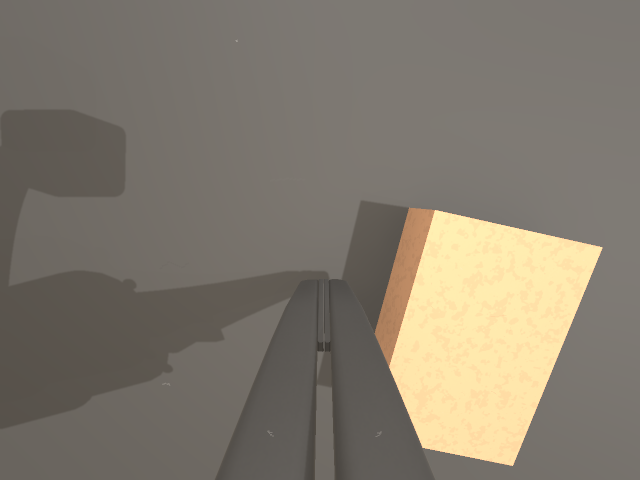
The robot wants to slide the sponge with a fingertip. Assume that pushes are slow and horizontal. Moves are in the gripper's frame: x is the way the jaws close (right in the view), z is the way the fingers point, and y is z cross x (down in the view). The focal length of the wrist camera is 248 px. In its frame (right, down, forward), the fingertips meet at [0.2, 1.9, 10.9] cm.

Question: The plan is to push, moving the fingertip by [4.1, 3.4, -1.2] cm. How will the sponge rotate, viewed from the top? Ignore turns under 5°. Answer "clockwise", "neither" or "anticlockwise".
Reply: anticlockwise

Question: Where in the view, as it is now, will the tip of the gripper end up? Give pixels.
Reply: [413, 357]

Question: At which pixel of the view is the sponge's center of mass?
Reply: [458, 330]

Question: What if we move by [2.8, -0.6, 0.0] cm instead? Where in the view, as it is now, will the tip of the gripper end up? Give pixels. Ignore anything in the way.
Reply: [387, 272]
